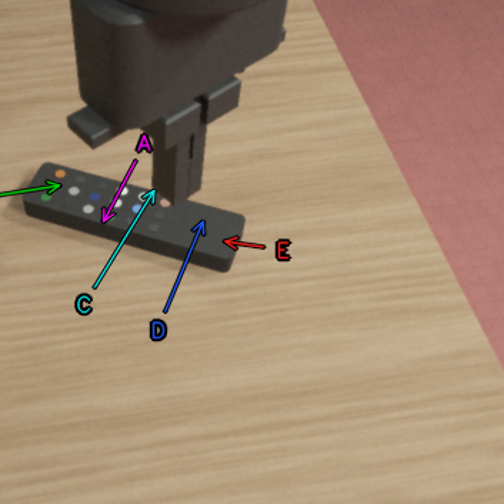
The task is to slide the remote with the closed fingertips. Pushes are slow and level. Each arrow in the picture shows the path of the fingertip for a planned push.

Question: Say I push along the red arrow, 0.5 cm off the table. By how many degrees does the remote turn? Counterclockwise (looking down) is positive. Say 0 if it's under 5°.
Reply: 0
